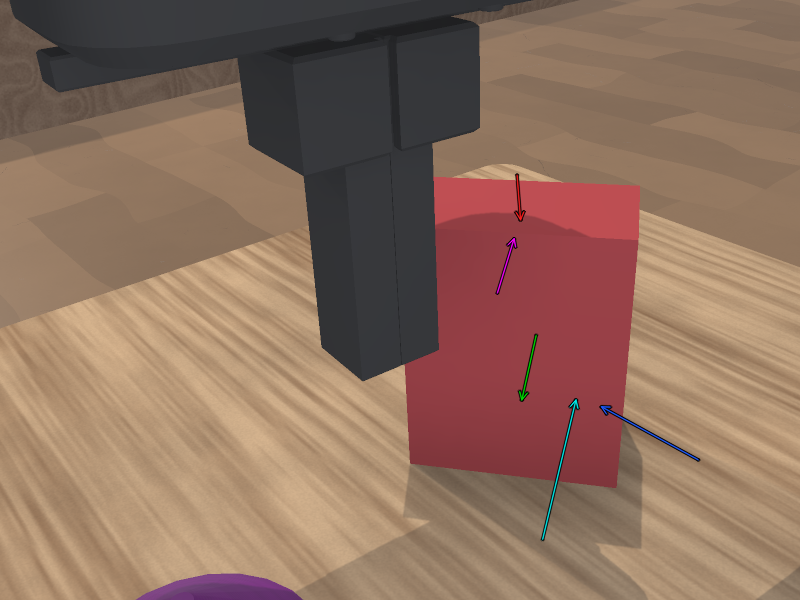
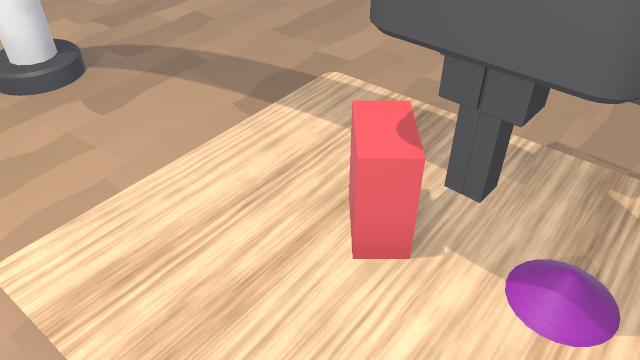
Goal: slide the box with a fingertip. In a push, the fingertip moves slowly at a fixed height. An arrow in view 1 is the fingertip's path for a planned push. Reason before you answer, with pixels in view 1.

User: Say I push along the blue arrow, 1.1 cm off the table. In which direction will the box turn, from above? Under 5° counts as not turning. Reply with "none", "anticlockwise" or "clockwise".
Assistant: Center of mass: [520, 330]
Path: [698, 459] to [601, 406]
Looking along the push, its line passes 2.0 cm right of the center of mass.
Pushing on the right turns it counterclockwise.
Answer: anticlockwise
